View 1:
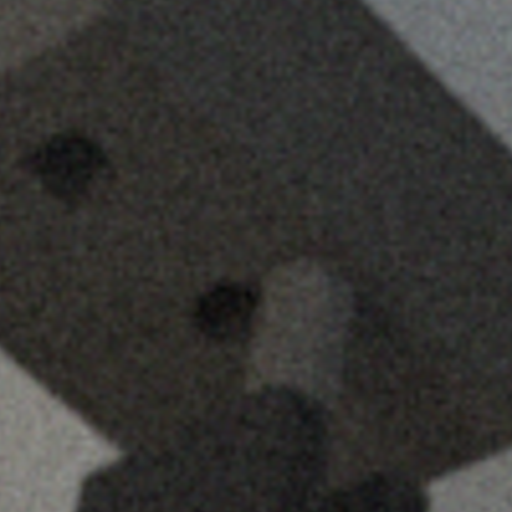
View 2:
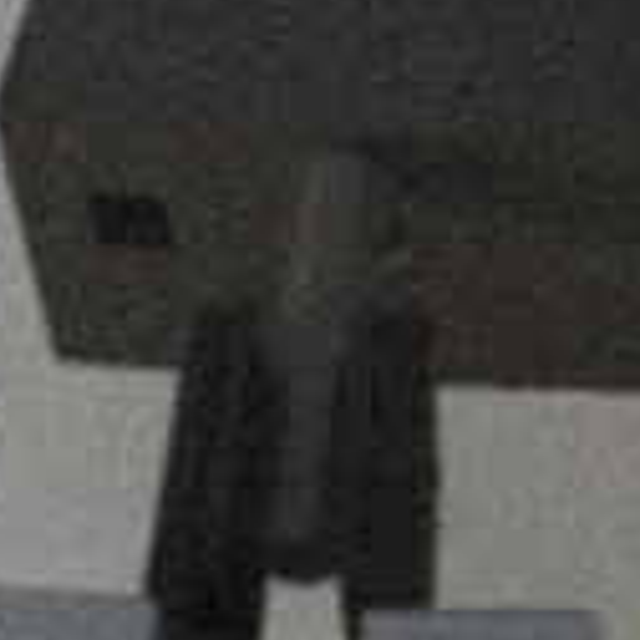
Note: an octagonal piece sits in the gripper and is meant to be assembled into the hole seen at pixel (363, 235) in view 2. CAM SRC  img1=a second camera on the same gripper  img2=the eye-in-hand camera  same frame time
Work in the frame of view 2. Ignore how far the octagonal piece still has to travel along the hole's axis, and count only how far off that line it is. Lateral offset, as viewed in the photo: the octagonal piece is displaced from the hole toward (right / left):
Left
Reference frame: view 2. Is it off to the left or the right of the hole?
left
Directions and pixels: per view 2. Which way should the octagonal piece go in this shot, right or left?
It should go right.
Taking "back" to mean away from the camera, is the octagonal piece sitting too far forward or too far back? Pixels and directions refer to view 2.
too far forward
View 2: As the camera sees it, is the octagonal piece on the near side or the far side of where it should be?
the near side
